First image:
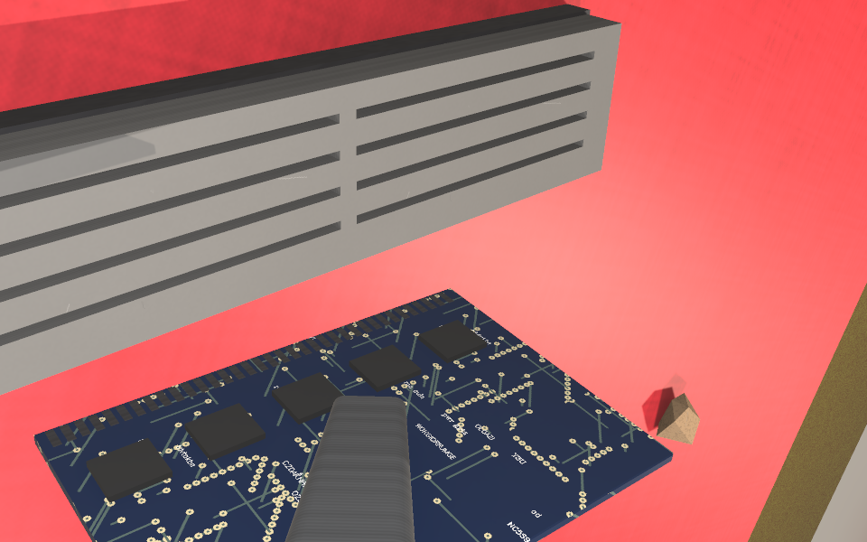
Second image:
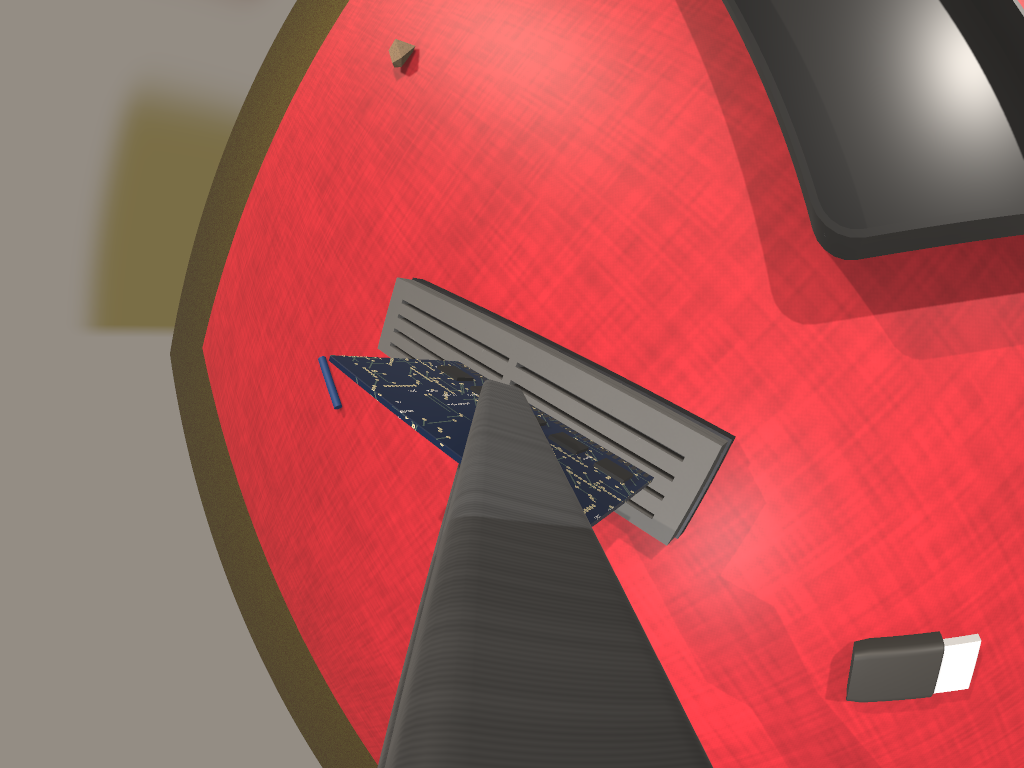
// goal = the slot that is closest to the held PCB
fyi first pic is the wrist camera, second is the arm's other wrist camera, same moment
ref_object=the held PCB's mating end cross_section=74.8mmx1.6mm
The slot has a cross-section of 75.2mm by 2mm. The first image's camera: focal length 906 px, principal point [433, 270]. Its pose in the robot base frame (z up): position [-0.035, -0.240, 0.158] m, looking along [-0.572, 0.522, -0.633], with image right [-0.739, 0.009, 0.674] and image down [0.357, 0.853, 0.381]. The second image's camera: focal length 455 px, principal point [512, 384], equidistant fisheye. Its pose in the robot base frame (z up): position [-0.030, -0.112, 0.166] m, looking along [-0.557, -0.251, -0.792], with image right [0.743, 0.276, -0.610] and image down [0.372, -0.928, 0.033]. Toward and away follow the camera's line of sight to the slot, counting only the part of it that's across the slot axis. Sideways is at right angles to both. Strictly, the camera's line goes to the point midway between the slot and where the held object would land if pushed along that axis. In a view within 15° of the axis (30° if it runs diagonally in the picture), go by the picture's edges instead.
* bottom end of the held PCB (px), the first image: [271, 354]
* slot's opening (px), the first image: [177, 280]
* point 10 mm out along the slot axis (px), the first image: [205, 302]
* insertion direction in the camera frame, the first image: [-0.67, -0.38, 0.63]
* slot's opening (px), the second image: [593, 407]
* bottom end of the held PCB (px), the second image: [545, 415]
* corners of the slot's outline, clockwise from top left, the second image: [519, 363], [682, 455], [679, 460], [517, 368]
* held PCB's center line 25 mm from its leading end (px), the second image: [498, 422]
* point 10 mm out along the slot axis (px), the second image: [579, 410]
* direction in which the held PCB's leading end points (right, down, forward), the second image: [0.54, -0.01, 0.84]
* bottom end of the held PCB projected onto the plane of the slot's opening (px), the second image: [593, 407]
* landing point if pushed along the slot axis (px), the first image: [177, 280]
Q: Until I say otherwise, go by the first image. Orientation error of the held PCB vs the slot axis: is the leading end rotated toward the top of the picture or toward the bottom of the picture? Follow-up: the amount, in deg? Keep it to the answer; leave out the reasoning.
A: 5° up
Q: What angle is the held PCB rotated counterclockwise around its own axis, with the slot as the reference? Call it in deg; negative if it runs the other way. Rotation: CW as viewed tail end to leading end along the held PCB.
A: -1
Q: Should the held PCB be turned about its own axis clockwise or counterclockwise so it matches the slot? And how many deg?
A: 1° counterclockwise
